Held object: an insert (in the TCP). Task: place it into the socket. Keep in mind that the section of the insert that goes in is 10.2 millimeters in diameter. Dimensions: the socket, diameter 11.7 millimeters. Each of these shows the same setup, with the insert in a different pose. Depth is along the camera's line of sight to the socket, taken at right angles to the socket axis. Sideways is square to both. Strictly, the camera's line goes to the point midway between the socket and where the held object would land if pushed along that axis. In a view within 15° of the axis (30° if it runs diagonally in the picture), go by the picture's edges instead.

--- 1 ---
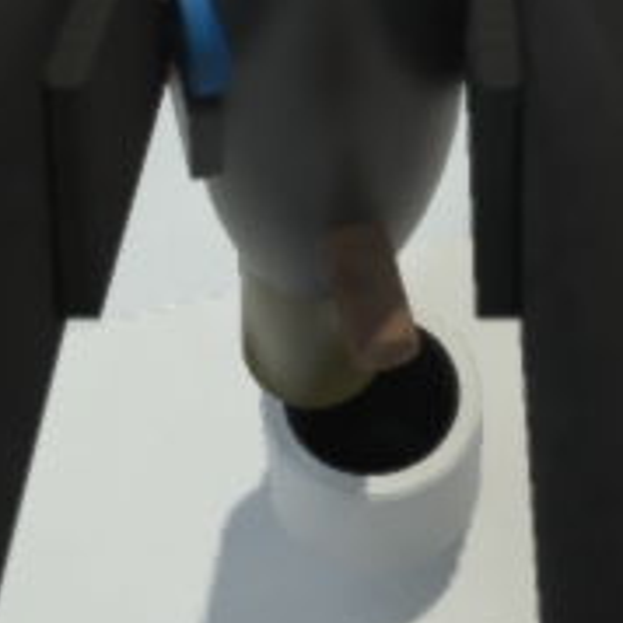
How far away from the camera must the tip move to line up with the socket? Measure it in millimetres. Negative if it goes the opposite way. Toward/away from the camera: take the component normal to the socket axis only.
-1.9

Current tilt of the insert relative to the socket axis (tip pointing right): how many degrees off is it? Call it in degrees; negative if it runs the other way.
-3
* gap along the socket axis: 4.8 mm

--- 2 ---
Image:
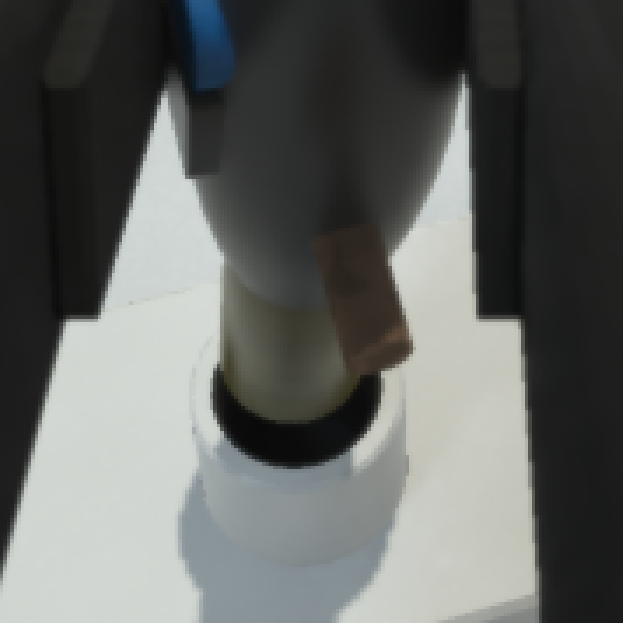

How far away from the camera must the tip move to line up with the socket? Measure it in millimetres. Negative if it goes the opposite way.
+2.4

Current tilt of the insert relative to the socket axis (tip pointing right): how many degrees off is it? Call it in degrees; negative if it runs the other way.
-5
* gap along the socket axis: 9.4 mm

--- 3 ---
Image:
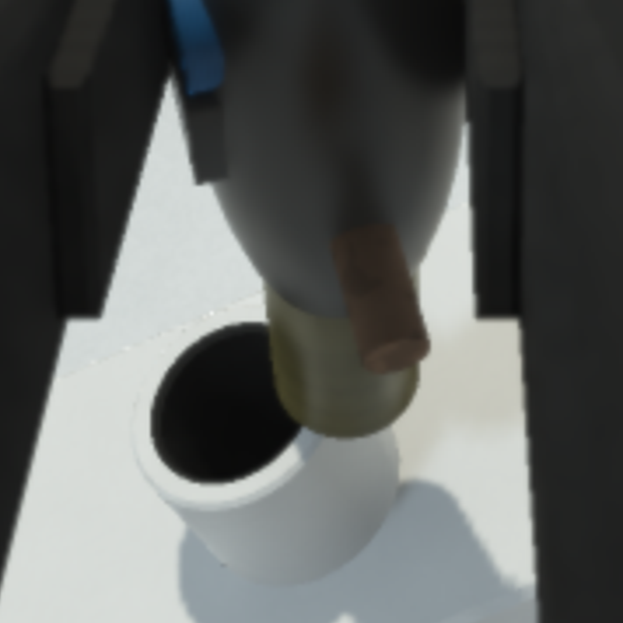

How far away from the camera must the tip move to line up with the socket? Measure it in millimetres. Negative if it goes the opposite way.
+6.0

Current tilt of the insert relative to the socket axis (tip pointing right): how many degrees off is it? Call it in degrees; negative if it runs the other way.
-13
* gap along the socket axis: 1.8 mm

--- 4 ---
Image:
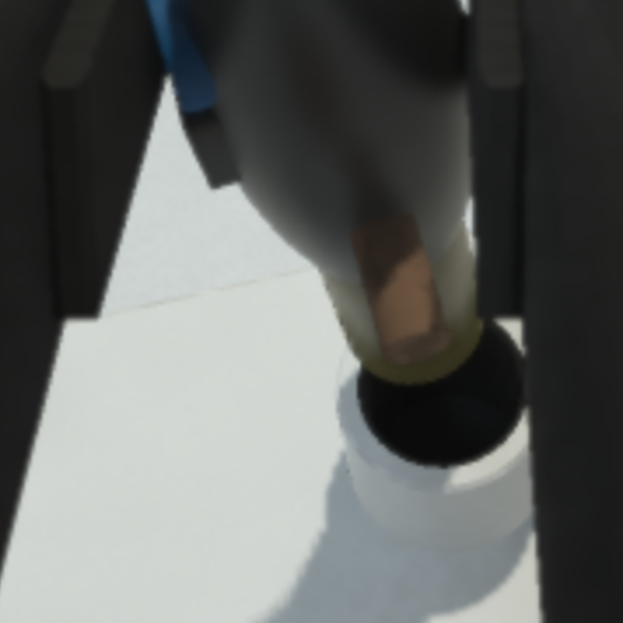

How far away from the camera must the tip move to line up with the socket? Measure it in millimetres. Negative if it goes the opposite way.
-1.4

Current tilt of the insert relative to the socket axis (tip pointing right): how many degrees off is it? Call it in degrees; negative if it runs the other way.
+4
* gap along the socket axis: 9.3 mm

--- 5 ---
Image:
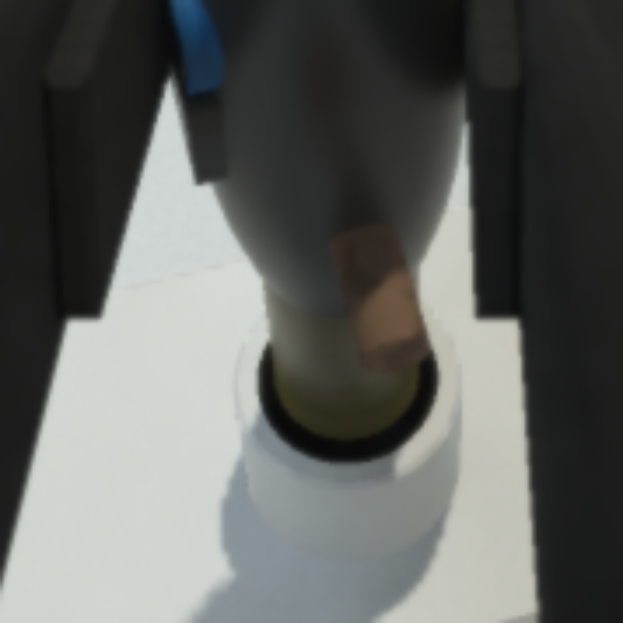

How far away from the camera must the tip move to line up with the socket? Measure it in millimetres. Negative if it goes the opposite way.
0.0

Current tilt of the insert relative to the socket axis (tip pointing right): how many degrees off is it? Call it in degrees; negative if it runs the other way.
0
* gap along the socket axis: 0.7 mm

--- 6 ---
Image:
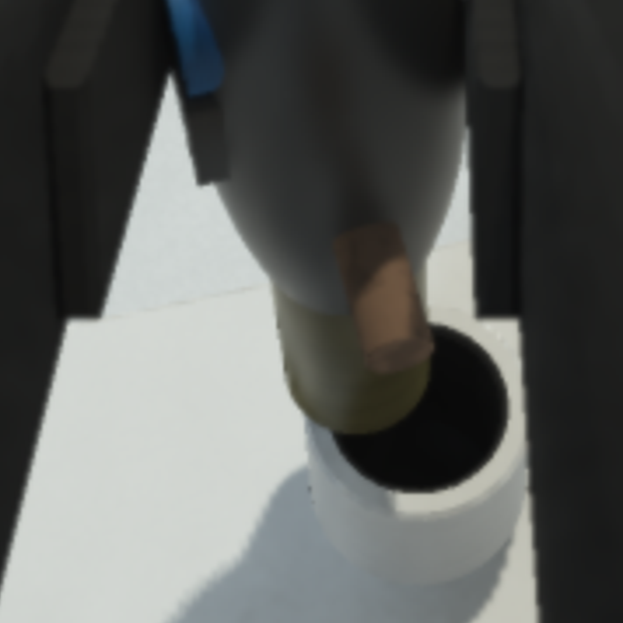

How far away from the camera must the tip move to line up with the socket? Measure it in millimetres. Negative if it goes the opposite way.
-2.1

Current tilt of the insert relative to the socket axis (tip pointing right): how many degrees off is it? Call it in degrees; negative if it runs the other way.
+1
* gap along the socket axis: 1.8 mm

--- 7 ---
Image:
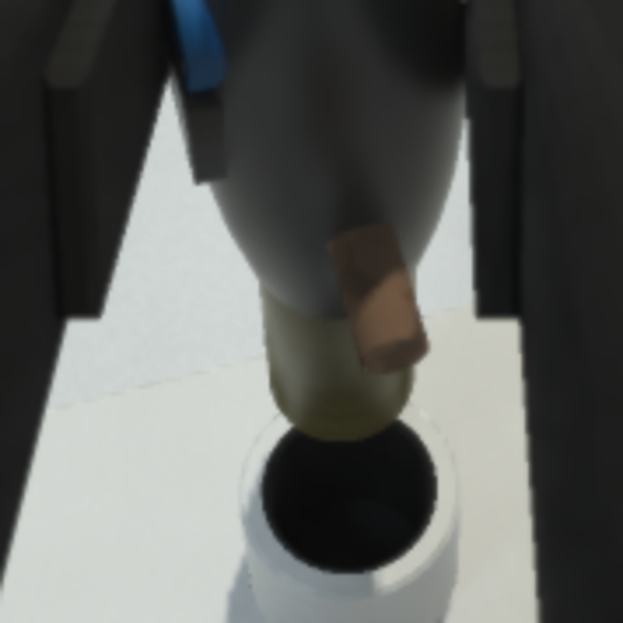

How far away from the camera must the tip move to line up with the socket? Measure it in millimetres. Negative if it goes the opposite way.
-3.9

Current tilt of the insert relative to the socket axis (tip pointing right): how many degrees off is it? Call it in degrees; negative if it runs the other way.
0
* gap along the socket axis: 10.1 mm

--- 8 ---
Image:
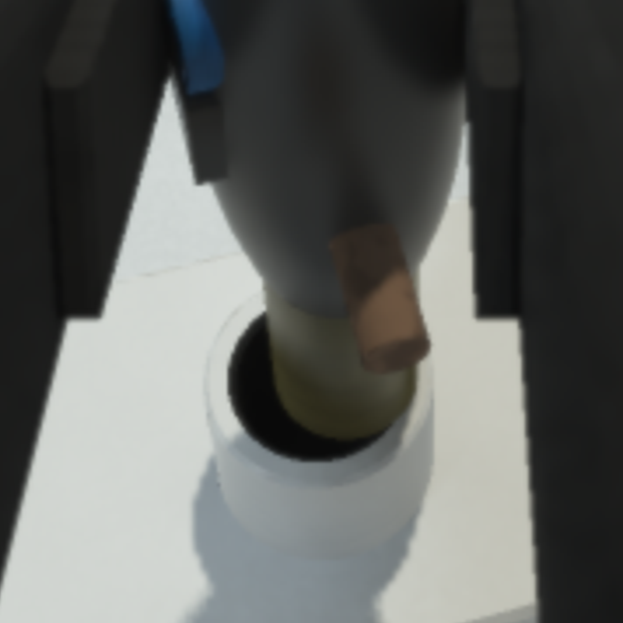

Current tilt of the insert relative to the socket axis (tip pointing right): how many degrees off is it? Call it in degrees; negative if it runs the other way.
0
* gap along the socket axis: 0.2 mm
